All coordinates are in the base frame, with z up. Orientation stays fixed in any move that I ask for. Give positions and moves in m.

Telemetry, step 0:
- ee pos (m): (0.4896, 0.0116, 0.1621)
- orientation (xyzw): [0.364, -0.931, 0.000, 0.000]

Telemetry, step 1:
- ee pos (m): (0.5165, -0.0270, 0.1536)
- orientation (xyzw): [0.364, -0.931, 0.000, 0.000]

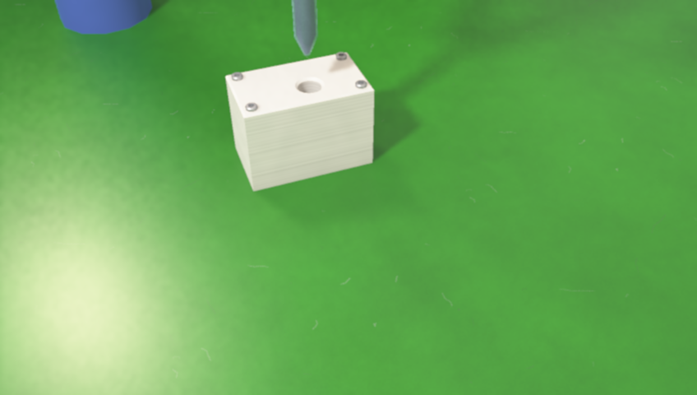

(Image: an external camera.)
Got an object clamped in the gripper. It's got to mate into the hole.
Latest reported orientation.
[0.364, -0.931, 0.000, 0.000]
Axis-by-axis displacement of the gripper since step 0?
(0.0269, -0.0386, -0.0085)
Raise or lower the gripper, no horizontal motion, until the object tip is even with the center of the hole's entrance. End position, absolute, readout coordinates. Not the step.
(0.5165, -0.0270, 0.1341)
